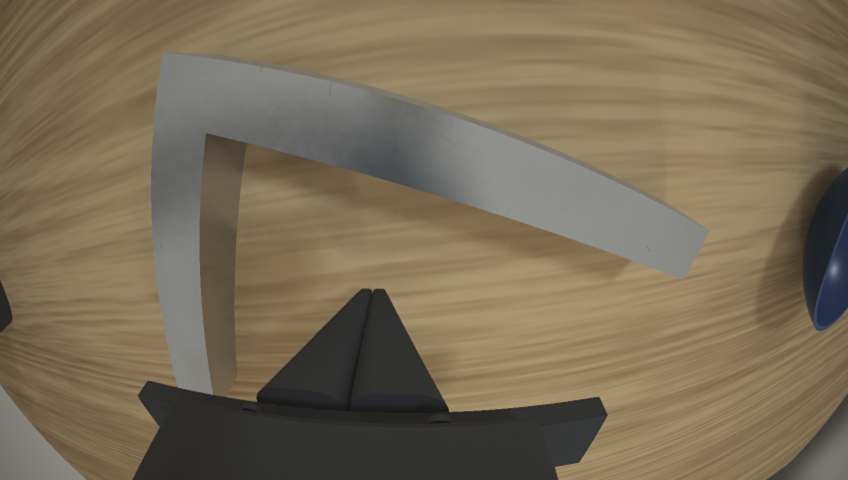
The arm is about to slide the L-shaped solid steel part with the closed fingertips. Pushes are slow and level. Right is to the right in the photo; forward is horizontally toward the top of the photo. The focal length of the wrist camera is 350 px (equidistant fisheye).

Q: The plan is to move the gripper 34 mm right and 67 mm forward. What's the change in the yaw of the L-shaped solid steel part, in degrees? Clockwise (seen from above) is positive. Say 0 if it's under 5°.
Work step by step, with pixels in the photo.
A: The push goes from (374, 308) to (503, 75).
In the photo, it goes mostly up.
The center of mass is at (322, 220).
The push's line passes right of the center of mass.
Pushing up, right of the center of mass, turns it counterclockwise.
Answer: -15
